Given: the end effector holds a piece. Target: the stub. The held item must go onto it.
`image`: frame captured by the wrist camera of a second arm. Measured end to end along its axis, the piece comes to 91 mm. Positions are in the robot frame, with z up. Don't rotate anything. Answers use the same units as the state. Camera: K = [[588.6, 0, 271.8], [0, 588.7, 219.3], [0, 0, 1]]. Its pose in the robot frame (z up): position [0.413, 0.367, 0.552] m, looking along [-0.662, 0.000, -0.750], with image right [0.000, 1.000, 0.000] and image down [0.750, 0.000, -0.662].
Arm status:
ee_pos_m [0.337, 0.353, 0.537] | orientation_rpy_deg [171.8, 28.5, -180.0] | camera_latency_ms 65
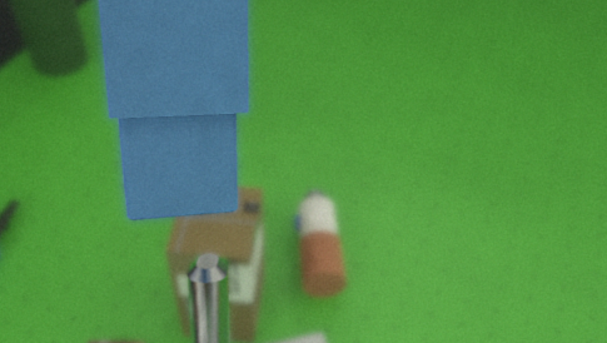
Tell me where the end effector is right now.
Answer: [0.337, 0.353, 0.537]
